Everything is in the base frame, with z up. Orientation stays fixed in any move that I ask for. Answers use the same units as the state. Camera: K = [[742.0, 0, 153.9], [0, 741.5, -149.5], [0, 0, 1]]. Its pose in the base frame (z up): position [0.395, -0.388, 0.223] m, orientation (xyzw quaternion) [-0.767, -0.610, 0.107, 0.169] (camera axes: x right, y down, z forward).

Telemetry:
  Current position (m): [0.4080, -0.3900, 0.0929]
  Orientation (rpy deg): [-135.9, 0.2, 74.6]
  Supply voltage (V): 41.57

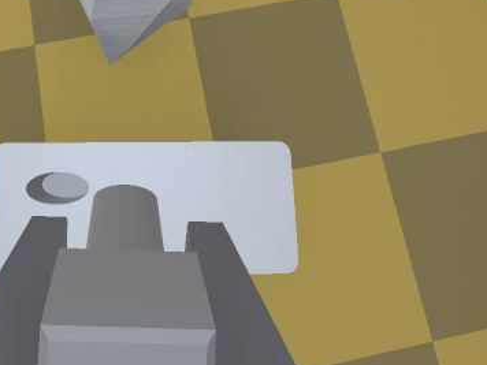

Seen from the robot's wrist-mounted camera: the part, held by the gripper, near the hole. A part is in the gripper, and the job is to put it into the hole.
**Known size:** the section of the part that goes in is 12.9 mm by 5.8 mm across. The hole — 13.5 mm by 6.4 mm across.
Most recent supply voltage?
41.57 V
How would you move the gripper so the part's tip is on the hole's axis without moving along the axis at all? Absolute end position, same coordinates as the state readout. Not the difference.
[0.4028, -0.4037, 0.0929]
